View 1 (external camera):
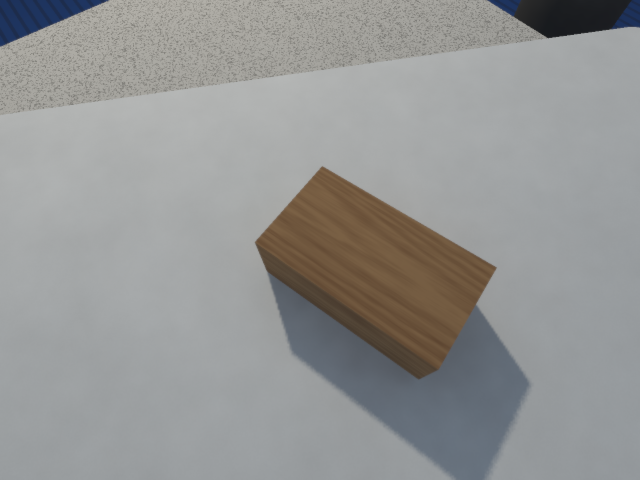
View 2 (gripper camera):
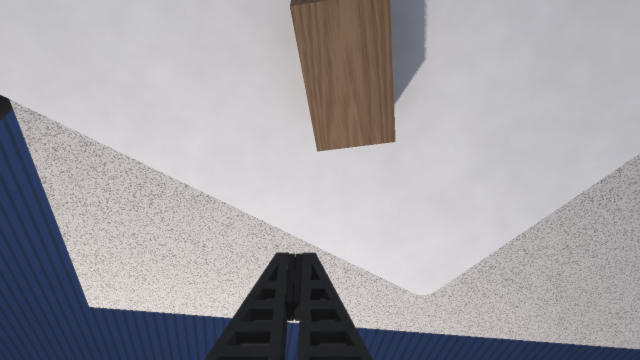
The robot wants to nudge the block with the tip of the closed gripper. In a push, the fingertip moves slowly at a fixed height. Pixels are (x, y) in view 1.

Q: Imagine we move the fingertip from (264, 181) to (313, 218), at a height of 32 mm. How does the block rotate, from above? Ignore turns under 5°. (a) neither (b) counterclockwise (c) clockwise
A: a
